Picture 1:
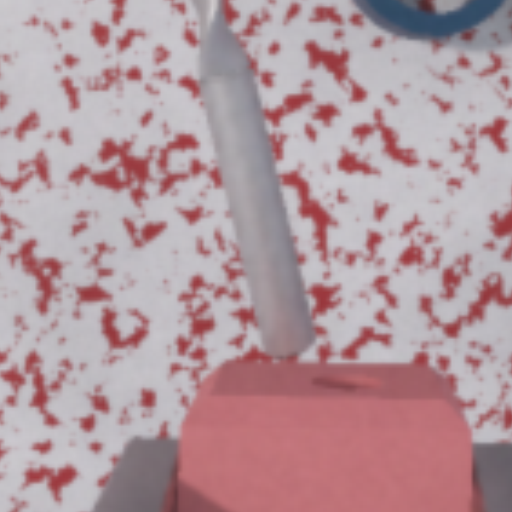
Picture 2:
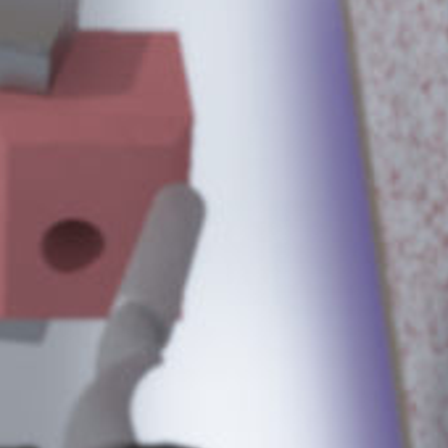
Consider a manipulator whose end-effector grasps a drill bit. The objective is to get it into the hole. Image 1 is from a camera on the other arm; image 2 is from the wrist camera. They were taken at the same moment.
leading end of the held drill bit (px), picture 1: (291,349)
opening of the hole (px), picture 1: (347,382)
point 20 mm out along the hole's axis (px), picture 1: (352,150)
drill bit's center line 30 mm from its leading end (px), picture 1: (217,41)
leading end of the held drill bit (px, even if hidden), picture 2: (180,207)
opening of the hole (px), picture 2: (72,246)
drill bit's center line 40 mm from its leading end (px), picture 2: (113,407)
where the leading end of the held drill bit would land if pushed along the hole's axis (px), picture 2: (179,201)
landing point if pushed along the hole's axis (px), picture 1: (291,359)

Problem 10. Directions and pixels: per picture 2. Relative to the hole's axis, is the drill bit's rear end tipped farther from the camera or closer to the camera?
closer

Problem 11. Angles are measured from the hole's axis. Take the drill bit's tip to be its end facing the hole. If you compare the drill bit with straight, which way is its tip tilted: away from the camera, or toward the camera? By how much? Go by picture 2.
Away from the camera, 15 degrees

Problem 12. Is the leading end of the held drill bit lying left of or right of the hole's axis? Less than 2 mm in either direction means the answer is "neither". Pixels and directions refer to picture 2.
right

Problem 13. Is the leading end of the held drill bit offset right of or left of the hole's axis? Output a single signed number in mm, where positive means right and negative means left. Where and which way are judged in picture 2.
10.6

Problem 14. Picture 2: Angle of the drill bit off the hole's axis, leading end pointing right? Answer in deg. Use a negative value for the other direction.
11

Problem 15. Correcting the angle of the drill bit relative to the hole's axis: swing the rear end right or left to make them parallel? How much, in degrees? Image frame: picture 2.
right, 11 deg

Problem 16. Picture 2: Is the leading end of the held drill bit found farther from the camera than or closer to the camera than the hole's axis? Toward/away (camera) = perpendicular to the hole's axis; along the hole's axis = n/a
closer
